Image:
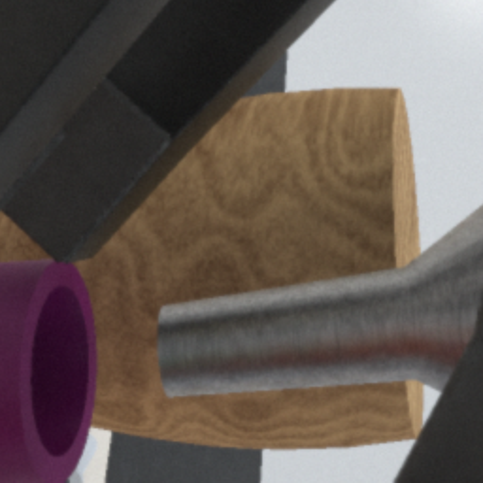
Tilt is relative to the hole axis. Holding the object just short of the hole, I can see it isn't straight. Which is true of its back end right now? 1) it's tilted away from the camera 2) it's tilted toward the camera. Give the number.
1
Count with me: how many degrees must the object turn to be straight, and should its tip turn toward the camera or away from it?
3.7 degrees, away from the camera.
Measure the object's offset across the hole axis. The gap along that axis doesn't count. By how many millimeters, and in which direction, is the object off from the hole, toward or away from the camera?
5 mm away from the camera
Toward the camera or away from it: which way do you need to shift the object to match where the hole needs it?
Toward
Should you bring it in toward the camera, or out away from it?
In toward the camera
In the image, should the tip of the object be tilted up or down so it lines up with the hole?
up
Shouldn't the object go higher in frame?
No
